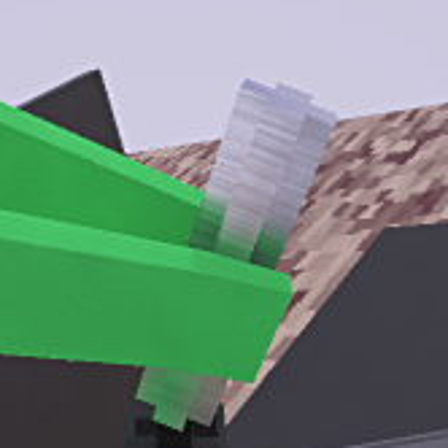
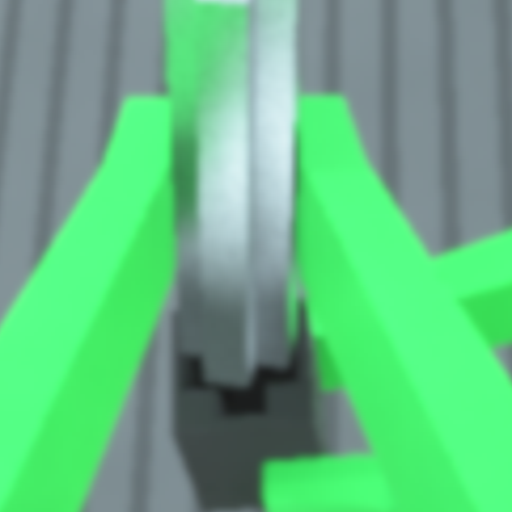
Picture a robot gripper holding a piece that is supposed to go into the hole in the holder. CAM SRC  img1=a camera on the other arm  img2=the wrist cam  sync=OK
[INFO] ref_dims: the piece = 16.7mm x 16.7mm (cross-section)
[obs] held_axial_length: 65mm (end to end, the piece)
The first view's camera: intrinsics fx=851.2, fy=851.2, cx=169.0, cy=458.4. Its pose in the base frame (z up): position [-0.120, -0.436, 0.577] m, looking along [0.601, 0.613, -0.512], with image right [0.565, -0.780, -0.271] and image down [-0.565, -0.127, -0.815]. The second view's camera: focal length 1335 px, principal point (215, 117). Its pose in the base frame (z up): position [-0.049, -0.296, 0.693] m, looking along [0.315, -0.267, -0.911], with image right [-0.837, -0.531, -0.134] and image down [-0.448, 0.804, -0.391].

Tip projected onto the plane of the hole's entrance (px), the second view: (242, 362)
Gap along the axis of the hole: 5.6 mm
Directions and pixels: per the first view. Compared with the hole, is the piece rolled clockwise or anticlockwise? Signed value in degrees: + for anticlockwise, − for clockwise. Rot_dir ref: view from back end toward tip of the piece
-12
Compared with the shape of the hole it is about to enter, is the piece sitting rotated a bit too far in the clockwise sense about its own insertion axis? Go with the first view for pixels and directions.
Yes
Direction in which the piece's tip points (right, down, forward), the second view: [0.02, 0.83, 0.56]
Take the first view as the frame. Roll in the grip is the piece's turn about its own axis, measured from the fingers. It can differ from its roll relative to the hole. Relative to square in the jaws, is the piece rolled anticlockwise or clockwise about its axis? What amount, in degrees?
Clockwise, 12°
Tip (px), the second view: (237, 345)
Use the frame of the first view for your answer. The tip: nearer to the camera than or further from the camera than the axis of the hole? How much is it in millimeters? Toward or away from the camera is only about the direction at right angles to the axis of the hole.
Nearer, 0.3 mm
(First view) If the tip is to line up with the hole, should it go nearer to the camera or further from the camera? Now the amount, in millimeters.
Further, 0.3 mm
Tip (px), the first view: (175, 404)
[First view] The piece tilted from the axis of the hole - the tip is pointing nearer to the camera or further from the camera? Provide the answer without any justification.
Further
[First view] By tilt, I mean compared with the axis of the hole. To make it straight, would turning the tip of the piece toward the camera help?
Yes
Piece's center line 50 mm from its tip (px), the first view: (258, 185)
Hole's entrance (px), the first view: (175, 426)
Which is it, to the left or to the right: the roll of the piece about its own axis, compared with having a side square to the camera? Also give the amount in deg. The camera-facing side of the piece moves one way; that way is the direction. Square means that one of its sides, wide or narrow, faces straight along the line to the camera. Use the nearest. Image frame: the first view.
Left, 1°
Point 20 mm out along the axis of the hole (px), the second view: (222, 297)
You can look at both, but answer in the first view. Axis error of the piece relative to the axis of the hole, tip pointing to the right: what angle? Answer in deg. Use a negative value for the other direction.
-17
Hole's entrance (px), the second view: (240, 363)
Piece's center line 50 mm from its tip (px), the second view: (235, 70)
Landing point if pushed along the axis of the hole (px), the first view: (175, 426)
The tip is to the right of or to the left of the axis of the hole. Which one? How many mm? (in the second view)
Right, 0.3 mm
